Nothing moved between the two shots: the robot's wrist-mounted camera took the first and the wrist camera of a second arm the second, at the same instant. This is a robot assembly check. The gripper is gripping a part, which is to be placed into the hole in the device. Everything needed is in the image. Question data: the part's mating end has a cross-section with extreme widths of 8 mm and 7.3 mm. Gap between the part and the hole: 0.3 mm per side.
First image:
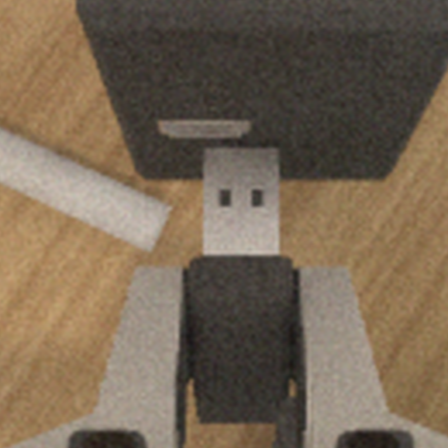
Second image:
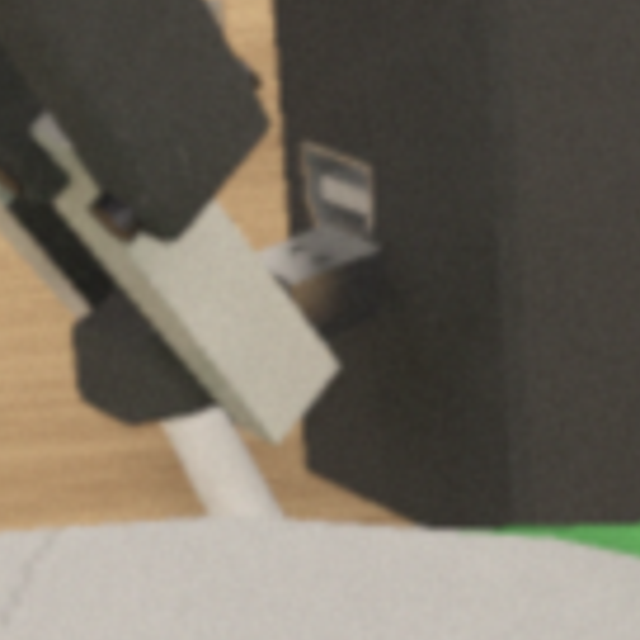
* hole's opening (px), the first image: [204, 129]
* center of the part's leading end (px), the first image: [241, 153]
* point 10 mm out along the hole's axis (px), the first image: [204, 221]
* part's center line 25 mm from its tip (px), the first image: [241, 379]
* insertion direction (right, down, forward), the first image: [0.00, -0.99, 0.14]
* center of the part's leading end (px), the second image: [357, 272]
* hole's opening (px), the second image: [338, 197]
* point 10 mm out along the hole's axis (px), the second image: [256, 228]
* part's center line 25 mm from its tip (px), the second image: [146, 357]
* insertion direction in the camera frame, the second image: [0.78, -0.23, 0.58]
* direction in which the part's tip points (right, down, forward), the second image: [0.78, -0.23, 0.58]
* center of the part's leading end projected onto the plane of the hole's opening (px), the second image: [369, 267]
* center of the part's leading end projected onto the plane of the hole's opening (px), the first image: [241, 140]
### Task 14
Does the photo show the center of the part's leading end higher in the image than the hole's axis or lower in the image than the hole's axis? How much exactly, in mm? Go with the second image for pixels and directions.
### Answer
lower, 7 mm
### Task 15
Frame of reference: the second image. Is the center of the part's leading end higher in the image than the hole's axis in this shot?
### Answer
no
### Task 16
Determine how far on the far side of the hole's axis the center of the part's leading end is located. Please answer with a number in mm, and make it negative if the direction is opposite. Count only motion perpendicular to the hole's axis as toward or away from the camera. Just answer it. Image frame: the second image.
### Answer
-1
